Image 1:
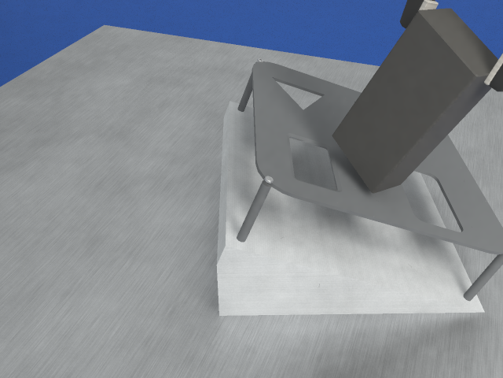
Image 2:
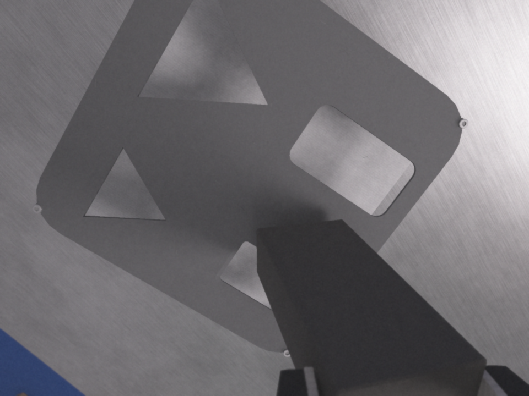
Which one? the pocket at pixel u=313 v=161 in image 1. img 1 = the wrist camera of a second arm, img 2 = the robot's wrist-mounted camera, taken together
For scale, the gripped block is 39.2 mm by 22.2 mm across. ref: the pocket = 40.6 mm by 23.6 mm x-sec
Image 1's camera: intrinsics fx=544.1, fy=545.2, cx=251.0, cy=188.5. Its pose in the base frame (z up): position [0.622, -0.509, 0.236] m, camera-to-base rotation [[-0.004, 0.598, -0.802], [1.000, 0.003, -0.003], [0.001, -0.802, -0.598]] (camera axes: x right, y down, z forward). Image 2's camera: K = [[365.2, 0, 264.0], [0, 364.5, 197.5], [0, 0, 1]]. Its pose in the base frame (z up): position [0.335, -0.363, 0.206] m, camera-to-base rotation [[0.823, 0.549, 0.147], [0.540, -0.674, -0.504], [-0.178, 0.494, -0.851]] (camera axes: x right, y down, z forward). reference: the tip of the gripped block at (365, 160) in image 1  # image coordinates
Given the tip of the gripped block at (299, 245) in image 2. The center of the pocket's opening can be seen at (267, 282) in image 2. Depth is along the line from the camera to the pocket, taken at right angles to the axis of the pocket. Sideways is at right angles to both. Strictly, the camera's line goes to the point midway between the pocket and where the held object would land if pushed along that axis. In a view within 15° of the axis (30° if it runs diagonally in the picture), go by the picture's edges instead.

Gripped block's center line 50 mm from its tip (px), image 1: (419, 93)
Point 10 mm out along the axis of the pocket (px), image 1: (321, 145)
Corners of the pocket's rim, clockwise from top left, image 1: (289, 134), (328, 146), (339, 190), (295, 177)
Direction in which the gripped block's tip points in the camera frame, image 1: [-0.34, 0.57, 0.75]
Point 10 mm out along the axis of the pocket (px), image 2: (267, 292)
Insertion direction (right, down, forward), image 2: [-0.01, -0.23, 0.97]
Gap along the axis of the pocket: 9.6 mm
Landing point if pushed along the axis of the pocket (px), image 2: (297, 238)
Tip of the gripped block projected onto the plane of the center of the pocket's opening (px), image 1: (357, 174)
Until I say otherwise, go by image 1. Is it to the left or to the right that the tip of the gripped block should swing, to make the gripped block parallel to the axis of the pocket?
Right
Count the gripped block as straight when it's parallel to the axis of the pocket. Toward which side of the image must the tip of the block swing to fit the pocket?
Right
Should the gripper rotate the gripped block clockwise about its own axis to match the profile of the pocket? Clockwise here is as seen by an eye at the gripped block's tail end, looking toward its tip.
Yes
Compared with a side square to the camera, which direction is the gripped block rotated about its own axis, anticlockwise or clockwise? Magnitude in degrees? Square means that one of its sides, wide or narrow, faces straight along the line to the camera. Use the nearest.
Clockwise, 25°
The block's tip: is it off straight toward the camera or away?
Away, by 14°.
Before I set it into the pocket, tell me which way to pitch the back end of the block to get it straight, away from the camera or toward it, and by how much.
Away from the camera by 14°
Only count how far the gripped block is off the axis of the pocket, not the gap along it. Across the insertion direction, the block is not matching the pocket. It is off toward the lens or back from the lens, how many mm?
Back from the lens, 10.7 mm.
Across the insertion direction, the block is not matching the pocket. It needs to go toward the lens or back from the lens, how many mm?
Toward the lens, 10.7 mm.
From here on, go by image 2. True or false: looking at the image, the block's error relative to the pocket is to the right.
True
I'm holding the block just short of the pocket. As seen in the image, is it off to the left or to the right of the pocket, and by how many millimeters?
To the right, 17.2 mm
